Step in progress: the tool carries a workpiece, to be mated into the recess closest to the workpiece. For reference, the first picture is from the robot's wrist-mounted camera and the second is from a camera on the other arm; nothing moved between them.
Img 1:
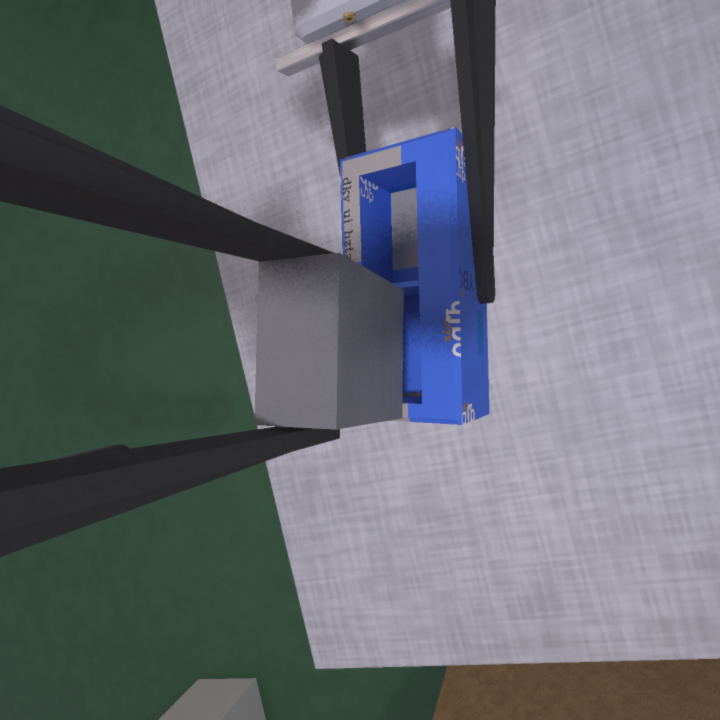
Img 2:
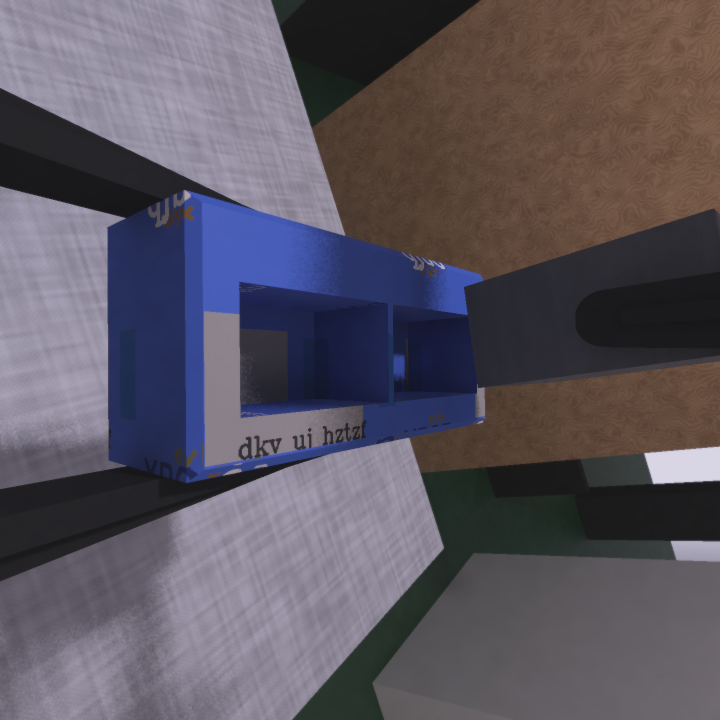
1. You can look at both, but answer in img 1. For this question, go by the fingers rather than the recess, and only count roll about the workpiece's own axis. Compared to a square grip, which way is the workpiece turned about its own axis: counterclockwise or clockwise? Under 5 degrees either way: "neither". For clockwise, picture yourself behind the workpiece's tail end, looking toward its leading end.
neither
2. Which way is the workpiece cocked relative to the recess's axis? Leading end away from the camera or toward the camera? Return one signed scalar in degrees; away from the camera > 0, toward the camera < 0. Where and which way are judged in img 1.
8
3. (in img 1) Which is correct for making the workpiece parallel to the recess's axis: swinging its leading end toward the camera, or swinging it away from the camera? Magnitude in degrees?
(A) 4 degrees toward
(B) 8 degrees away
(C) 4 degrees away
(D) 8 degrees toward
D
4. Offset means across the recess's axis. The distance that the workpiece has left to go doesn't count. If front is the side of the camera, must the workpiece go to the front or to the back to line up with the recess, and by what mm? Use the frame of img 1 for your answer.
To the back, 3 mm.
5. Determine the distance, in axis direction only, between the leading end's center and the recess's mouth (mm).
22 mm
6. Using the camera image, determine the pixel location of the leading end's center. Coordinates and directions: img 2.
[516, 339]
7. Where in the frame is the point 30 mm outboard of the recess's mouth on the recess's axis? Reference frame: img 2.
[540, 350]
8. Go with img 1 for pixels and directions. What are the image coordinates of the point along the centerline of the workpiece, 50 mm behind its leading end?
[296, 341]
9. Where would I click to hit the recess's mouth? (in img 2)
[439, 353]
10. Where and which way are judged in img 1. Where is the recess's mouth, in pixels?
[391, 346]
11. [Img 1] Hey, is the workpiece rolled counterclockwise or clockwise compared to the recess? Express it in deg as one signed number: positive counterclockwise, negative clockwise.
0
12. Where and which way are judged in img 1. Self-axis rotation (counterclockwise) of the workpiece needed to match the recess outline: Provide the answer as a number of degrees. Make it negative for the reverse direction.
0
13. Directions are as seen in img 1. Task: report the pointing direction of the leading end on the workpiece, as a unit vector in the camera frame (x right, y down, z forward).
[0.40, 0.06, 0.91]
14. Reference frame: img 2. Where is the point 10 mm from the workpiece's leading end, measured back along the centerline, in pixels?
[552, 332]
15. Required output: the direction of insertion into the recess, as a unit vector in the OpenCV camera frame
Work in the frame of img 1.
[0.53, -0.03, 0.85]
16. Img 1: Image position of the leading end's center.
[370, 354]
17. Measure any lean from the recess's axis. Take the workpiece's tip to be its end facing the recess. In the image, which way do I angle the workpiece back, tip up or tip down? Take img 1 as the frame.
Tip up
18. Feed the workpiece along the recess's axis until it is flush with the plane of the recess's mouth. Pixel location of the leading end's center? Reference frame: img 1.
[398, 353]
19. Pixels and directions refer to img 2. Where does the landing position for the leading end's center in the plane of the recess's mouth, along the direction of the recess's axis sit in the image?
[445, 342]
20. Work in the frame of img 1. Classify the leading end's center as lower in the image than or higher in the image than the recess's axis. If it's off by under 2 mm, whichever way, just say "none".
lower
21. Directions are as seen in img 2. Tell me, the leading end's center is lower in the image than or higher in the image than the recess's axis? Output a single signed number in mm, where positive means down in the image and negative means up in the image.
-3
